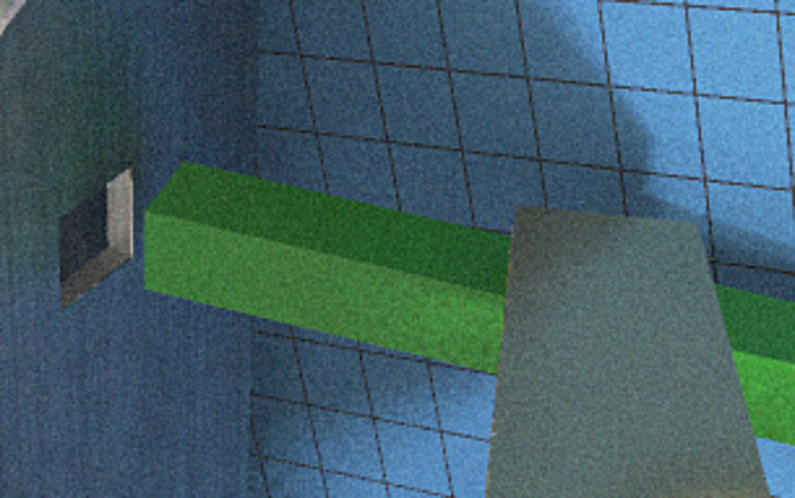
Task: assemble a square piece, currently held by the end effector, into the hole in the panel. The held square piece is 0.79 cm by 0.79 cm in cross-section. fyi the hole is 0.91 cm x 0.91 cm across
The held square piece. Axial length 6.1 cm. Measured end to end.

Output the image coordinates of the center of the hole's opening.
(97, 238)
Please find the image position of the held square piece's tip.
(164, 224)
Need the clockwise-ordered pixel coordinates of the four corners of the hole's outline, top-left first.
(59, 219), (130, 168), (132, 256), (62, 310)
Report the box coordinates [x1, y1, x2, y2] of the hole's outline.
[59, 168, 132, 310]
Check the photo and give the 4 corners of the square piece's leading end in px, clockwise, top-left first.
(183, 160), (182, 236), (144, 288), (144, 210)
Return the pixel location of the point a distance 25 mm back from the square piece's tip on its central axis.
(449, 291)
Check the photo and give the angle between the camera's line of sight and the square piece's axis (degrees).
71
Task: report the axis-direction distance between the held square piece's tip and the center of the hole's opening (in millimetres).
3.3
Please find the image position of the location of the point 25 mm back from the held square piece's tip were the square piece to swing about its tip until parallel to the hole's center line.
(420, 330)
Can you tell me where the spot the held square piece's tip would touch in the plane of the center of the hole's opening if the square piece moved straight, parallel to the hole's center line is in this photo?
(132, 210)
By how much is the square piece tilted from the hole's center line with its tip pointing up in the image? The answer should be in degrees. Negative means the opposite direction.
-9
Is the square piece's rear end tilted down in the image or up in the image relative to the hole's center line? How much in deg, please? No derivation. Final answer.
9° up
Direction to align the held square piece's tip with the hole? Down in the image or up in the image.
down
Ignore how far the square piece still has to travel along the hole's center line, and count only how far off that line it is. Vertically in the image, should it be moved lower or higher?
Lower
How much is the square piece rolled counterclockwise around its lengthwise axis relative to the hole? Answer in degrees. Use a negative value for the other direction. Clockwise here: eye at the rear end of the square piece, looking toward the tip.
0
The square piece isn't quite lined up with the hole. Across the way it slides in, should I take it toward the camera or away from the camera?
toward
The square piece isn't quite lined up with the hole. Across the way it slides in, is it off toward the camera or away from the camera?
away
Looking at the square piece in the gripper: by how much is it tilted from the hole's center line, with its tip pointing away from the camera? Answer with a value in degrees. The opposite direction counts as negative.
-11
